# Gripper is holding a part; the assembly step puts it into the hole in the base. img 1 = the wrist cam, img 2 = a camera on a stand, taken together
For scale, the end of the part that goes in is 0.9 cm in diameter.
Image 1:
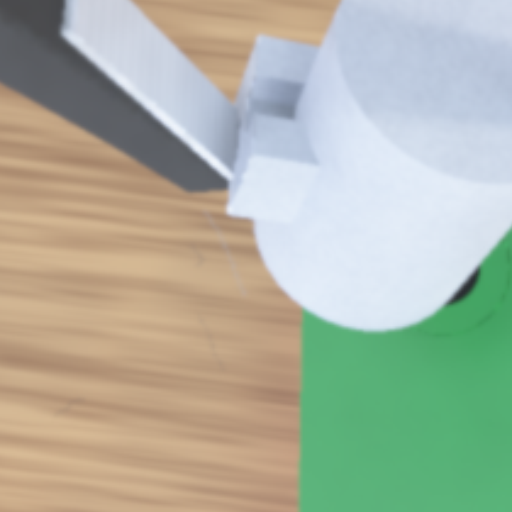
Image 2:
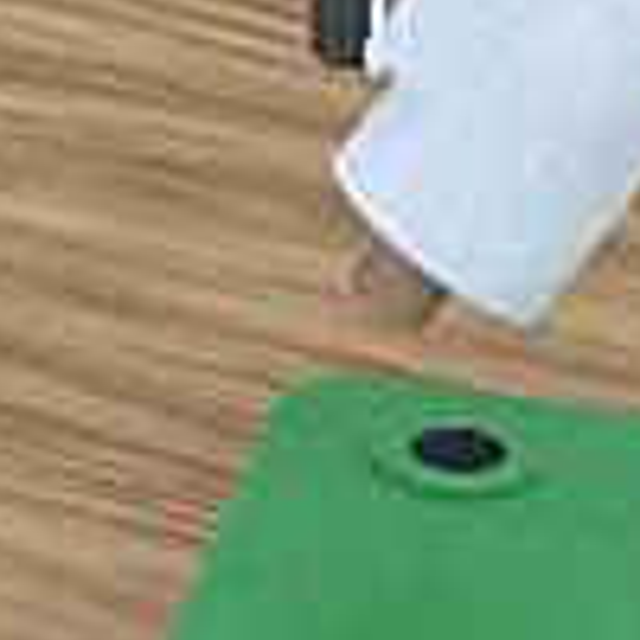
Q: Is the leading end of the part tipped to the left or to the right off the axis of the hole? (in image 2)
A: Left
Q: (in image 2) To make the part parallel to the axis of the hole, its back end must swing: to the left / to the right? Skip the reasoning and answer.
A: Left
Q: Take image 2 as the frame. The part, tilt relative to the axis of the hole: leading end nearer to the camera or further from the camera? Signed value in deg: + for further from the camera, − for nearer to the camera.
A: -8
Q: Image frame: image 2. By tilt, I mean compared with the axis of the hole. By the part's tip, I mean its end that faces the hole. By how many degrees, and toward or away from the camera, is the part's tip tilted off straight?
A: 8 degrees, toward the camera.
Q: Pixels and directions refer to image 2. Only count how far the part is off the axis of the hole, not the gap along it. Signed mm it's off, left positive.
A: 8.3 mm
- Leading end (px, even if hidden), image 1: (346, 258)
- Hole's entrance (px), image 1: (444, 269)
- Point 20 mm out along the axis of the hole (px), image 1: (401, 233)
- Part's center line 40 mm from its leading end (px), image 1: (450, 94)
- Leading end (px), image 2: (383, 305)
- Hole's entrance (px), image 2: (458, 450)
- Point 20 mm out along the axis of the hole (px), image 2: (470, 265)
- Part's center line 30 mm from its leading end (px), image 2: (569, 68)
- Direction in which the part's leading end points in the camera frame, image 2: [-0.60, 0.78, 0.17]
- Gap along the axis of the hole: 15.3 mm
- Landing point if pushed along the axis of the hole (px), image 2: (374, 446)
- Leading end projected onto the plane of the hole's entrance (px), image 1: (384, 283)
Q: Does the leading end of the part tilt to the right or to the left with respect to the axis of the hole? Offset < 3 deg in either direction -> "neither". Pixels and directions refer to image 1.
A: Left
